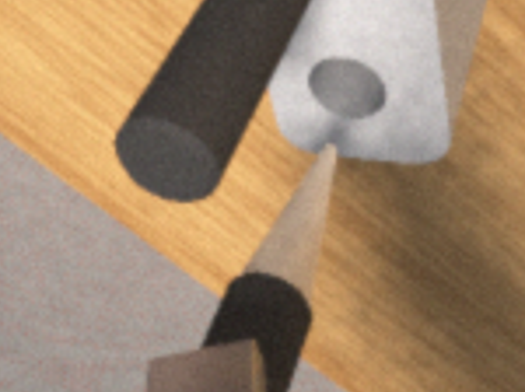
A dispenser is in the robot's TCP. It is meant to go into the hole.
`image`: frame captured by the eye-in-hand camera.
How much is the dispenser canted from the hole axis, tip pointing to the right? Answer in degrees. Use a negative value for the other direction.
0
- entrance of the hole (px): (346, 88)
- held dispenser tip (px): (330, 148)
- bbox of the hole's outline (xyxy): [308, 57, 386, 118]
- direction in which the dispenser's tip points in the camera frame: [0.36, -0.58, 0.73]
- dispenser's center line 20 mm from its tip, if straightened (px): (296, 237)
